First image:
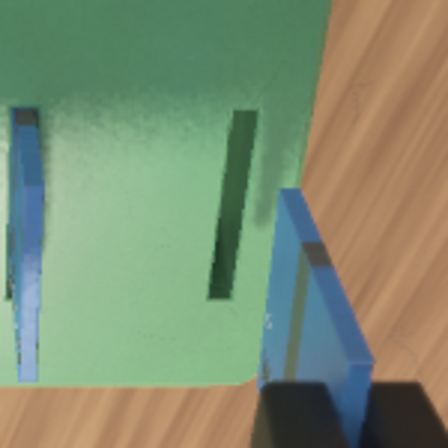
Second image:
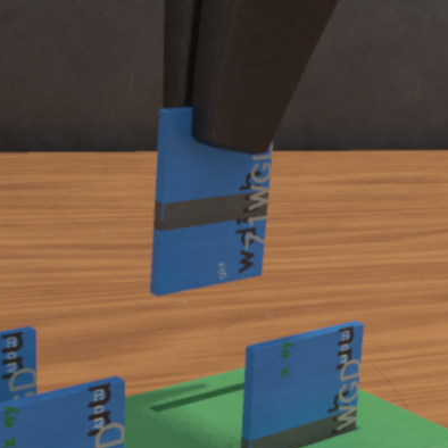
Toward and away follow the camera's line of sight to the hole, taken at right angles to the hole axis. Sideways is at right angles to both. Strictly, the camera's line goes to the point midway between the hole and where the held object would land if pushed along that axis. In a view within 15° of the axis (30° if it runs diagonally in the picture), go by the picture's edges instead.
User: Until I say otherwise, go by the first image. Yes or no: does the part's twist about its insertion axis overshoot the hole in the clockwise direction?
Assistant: No
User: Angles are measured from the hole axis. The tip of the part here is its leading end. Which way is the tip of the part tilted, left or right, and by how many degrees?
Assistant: Right, 2 degrees
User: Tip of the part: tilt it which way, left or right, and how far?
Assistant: 2° to the left
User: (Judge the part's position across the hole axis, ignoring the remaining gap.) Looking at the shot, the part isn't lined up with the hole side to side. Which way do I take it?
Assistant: Left
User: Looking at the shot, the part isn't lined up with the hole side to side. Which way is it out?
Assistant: Right
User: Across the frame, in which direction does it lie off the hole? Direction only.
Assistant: right
